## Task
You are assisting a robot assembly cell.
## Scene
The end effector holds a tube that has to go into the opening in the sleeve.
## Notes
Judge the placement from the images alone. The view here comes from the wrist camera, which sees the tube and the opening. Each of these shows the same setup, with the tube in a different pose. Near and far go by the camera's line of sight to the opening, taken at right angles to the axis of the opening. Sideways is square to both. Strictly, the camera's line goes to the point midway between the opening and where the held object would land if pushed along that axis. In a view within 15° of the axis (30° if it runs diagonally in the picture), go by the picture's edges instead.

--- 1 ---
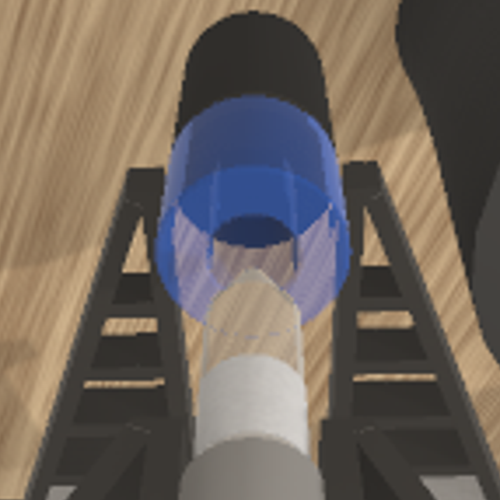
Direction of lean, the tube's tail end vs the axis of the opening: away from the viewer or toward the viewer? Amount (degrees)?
0 degrees
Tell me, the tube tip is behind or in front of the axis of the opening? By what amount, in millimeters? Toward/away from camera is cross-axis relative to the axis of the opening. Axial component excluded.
0.0 mm
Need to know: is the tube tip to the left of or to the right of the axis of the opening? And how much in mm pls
0.0 mm

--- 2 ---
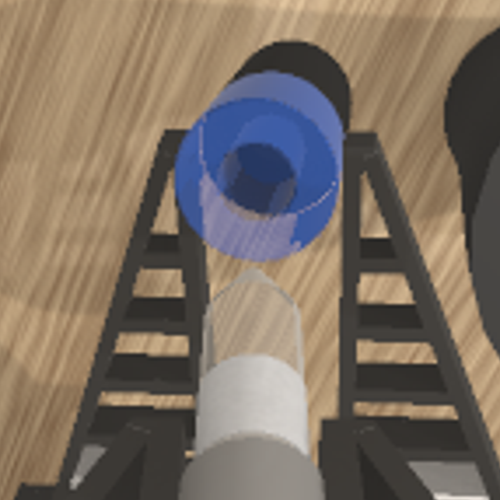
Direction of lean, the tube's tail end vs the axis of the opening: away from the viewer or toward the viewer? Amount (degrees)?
7 degrees away
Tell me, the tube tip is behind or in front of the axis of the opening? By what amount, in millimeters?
1.6 mm behind
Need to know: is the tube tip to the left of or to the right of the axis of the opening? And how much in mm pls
3.7 mm right

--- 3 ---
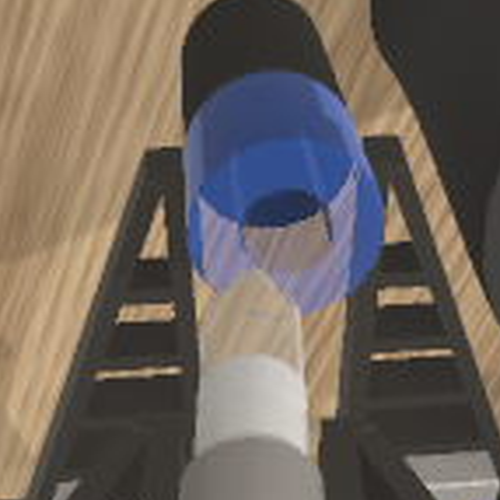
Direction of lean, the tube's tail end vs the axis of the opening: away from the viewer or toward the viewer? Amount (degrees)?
1 degree toward
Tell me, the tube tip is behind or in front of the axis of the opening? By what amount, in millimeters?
2.4 mm behind
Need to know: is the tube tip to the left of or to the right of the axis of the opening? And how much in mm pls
4.2 mm left

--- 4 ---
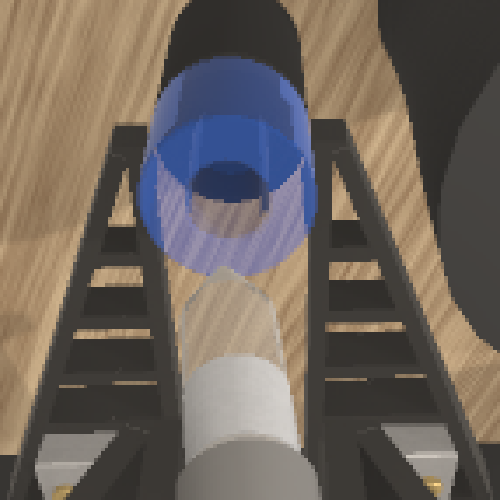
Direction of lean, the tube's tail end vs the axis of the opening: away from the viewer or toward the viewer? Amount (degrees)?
0 degrees
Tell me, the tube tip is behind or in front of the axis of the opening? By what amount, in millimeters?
0.0 mm
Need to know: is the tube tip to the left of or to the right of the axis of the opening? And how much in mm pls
0.0 mm

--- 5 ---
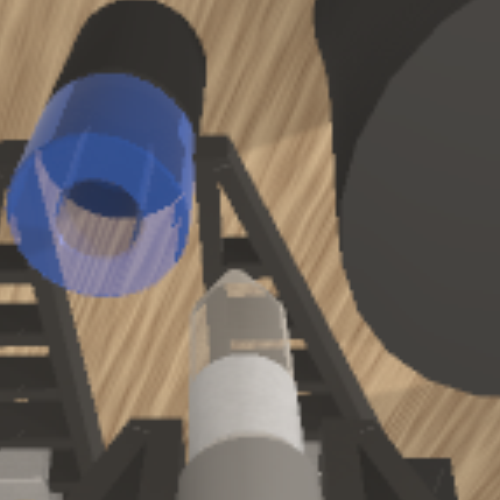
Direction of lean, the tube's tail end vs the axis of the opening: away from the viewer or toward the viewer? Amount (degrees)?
1 degree toward
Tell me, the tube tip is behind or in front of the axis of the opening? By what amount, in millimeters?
3.4 mm in front
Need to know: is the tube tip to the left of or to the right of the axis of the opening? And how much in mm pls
15.6 mm right

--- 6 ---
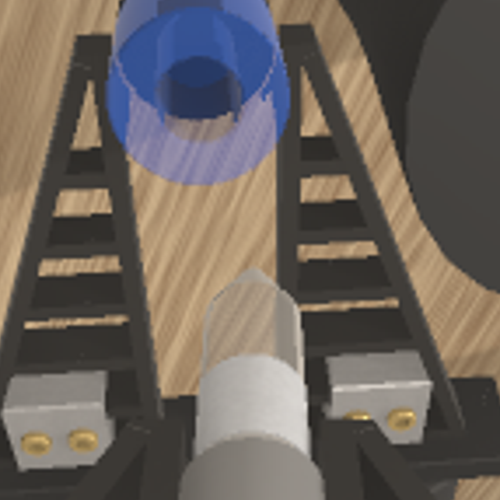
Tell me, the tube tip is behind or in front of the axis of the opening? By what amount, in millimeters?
10.8 mm behind
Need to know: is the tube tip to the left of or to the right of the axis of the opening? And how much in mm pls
4.1 mm right

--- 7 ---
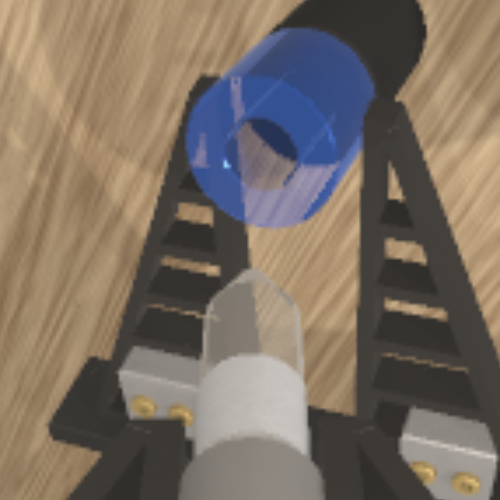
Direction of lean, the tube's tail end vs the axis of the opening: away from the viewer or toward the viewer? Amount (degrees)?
12 degrees toward
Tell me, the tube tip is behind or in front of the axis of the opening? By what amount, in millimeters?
5.9 mm in front
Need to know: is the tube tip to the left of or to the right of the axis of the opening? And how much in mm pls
7.9 mm right

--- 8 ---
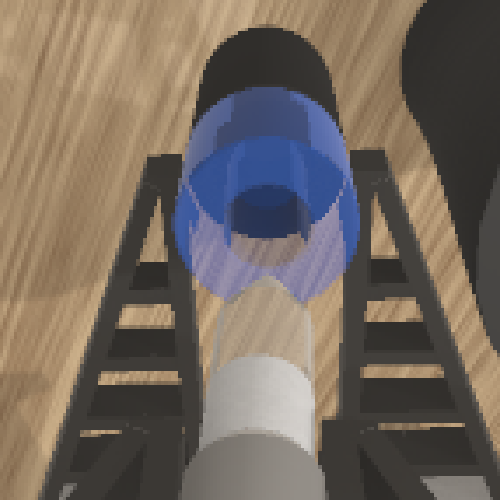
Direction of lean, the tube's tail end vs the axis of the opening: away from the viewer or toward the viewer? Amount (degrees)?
3 degrees away
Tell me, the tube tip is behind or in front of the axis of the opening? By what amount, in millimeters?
1.8 mm behind
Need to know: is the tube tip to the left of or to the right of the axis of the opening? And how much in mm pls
0.0 mm
